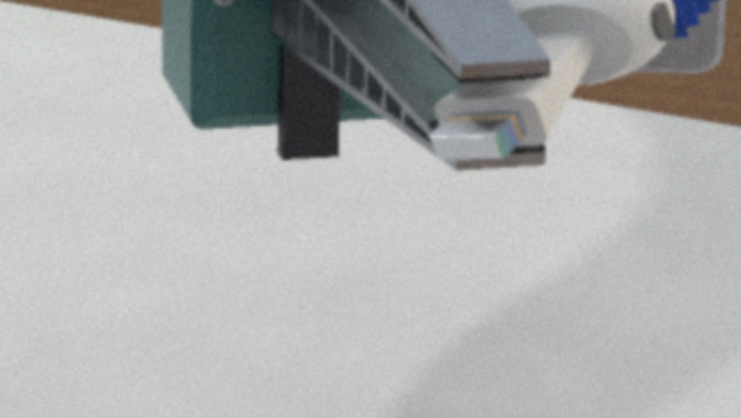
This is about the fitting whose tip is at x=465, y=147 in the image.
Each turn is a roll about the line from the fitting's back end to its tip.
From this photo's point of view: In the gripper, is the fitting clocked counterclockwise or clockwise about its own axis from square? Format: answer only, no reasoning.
counterclockwise
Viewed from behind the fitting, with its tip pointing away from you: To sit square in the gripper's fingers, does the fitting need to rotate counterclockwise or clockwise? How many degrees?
16 deg counterclockwise
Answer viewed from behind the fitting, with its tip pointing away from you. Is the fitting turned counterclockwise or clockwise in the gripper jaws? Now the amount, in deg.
16 deg clockwise
